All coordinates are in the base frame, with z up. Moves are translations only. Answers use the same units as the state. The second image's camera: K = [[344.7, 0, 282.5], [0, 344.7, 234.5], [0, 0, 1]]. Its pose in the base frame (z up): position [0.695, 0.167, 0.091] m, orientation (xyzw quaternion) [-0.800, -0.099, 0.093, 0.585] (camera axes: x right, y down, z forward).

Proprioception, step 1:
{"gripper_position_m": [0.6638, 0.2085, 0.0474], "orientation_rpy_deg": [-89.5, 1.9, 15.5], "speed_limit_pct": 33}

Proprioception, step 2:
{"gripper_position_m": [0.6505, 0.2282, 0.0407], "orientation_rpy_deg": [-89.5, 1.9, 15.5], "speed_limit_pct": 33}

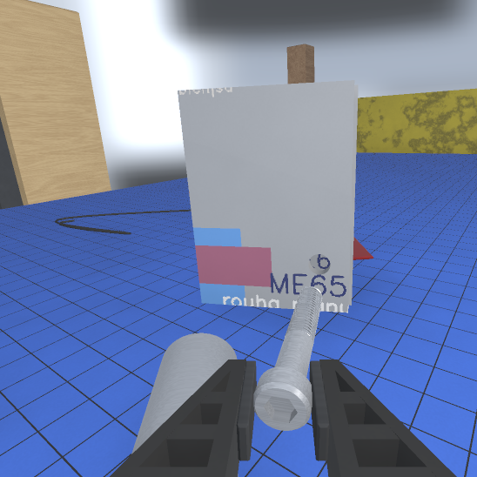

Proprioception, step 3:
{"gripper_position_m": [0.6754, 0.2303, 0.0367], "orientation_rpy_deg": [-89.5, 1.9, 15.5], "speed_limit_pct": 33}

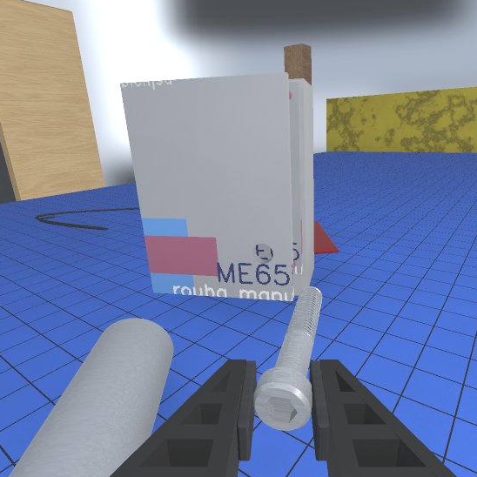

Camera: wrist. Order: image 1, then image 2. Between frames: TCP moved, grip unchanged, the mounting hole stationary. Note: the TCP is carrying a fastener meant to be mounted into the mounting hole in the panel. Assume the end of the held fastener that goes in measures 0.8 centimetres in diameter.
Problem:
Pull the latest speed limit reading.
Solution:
33%
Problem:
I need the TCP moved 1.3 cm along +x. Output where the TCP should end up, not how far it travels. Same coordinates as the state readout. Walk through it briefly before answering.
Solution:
Now at [0.6754, 0.2303, 0.0367]
Move by [0.0130, 0.0000, 0.0000]
x: 0.6754 + 0.0130 = 0.6884
y: 0.2303 + 0.0000 = 0.2303
z: 0.0367 + 0.0000 = 0.0367
=> [0.6884, 0.2303, 0.0367]
